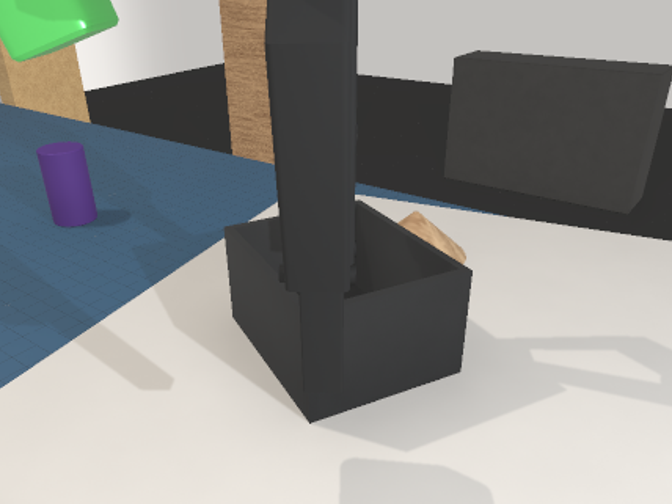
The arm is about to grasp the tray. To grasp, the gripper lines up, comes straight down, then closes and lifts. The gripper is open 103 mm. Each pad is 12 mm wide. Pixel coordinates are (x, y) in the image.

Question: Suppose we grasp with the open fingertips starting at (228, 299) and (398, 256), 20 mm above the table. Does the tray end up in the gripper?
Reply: Yes.
